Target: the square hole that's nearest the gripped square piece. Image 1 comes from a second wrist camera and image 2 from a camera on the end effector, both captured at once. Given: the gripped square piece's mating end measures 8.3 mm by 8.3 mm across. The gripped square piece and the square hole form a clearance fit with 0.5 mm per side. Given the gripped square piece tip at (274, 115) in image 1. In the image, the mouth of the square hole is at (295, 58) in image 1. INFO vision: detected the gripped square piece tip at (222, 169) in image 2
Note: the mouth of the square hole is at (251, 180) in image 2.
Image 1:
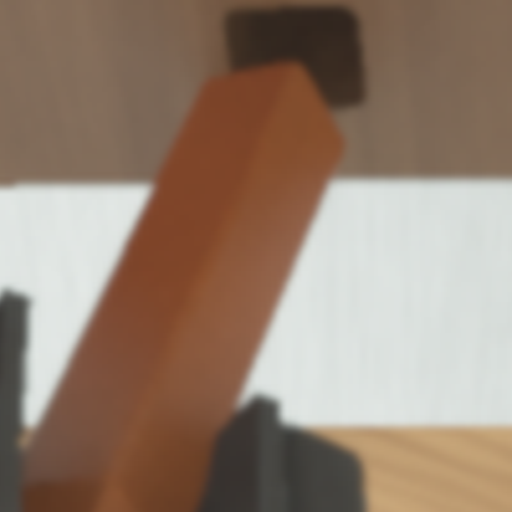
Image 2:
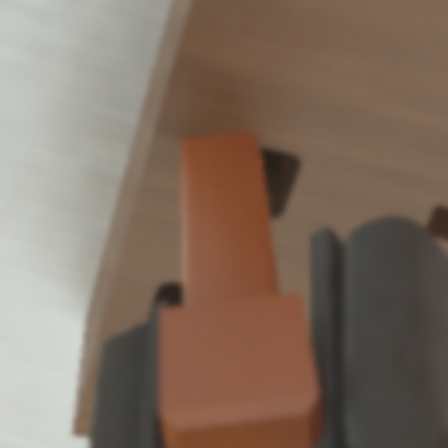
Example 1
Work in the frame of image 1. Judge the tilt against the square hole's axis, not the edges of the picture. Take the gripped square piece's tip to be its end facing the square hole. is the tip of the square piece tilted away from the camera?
no
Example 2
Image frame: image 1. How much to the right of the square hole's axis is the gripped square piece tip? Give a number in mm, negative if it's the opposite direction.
-1.0
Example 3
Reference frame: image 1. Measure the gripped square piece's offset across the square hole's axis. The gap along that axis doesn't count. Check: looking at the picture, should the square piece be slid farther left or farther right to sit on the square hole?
Farther right
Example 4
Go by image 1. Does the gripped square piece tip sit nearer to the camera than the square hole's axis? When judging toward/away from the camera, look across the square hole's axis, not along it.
no
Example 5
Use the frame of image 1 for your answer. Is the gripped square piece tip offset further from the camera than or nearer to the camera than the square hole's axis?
further
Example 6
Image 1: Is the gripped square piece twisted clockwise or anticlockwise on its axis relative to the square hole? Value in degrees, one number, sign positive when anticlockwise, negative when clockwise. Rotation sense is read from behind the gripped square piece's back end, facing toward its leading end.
+21
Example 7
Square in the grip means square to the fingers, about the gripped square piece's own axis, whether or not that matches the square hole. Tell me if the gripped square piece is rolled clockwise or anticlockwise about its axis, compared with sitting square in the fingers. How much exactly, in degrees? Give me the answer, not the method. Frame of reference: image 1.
clockwise, 27 degrees
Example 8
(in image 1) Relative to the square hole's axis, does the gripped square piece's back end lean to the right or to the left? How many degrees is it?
left, 12 degrees
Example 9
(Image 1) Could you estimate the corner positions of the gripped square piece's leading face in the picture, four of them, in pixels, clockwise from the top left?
(196, 80), (298, 60), (351, 150), (250, 167)
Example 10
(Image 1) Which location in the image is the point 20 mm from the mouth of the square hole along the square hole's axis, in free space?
(267, 269)
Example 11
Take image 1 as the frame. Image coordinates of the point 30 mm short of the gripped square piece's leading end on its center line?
(125, 444)
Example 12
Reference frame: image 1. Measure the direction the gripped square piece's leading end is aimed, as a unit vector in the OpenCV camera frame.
[0.32, -0.73, 0.61]
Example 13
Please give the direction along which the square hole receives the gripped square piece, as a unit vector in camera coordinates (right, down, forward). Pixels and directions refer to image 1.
[0.11, -0.74, 0.66]
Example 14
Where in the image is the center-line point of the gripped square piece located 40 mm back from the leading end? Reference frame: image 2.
(240, 373)
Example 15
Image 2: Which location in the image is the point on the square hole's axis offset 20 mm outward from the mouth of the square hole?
(251, 303)
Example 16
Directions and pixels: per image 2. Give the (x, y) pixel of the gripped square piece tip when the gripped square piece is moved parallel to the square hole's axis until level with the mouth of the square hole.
(222, 160)
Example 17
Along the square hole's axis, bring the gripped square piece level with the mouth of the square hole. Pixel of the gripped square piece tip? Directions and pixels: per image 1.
(276, 99)
